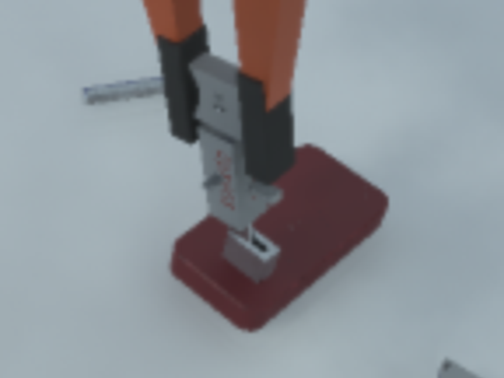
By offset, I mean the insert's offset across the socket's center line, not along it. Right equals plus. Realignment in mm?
3.4 mm

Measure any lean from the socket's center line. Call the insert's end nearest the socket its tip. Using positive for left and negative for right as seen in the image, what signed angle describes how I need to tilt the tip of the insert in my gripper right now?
14°

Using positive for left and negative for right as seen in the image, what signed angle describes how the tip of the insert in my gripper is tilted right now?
-14°

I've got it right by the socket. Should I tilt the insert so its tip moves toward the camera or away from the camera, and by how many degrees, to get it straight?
Tip away from the camera, 2°

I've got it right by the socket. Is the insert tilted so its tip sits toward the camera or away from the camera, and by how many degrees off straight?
Tip toward the camera, 2°
